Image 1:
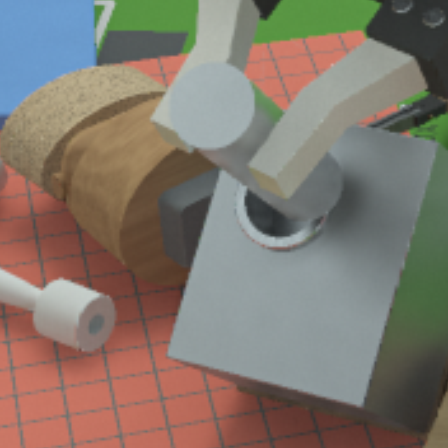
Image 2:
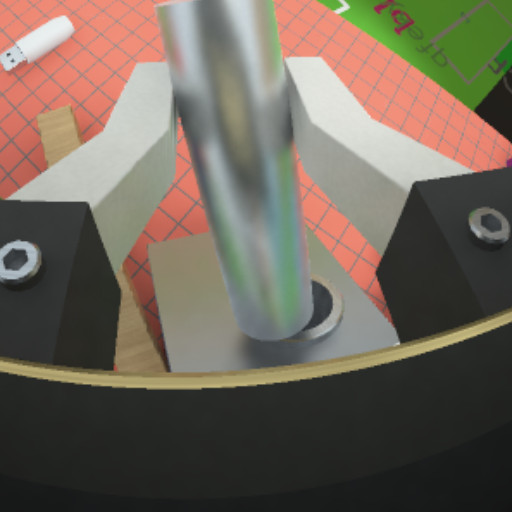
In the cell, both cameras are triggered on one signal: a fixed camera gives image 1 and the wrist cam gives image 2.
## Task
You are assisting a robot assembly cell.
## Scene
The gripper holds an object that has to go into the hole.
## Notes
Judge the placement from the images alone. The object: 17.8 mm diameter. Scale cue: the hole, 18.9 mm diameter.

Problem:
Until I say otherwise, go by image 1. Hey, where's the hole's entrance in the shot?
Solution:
[282, 198]
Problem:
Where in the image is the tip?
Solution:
[305, 183]
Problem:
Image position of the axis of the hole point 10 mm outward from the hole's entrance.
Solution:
[265, 187]
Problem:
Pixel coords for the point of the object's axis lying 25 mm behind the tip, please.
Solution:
[274, 157]
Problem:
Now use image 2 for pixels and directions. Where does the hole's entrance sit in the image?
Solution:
[294, 302]
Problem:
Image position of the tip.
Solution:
[273, 309]
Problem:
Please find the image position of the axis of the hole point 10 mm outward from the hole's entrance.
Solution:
[294, 273]
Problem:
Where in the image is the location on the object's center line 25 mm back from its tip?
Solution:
[257, 226]
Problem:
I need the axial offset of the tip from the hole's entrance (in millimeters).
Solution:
4.5
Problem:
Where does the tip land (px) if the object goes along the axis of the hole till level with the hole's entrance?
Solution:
[274, 321]
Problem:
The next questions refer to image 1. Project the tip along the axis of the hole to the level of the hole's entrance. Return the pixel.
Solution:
[312, 188]
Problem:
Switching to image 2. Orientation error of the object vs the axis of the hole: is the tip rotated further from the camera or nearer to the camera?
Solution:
further
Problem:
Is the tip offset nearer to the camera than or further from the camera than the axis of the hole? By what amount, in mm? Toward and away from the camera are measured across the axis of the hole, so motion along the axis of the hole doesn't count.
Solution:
6.1 mm nearer
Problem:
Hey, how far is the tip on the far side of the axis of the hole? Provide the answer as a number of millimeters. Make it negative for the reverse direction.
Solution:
-6.1
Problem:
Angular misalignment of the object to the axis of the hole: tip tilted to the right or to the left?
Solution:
right
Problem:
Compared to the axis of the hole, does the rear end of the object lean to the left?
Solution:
yes
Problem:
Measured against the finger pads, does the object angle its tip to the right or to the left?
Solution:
right
